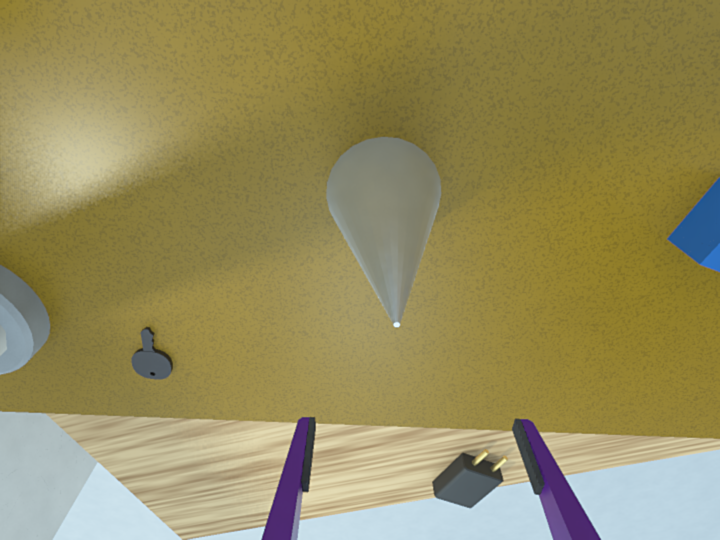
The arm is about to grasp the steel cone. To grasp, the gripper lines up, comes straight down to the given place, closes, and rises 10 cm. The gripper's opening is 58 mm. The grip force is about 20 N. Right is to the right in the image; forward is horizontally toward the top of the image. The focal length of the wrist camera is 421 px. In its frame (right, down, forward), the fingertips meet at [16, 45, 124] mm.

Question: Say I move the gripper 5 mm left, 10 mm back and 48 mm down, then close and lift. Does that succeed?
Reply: No.

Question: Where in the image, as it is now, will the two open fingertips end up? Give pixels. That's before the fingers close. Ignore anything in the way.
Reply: [315, 338] and [459, 339]

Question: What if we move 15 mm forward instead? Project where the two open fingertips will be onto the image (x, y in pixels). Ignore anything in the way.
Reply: [312, 385] and [523, 387]

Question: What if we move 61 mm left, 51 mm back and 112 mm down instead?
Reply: [235, 317] and [334, 318]
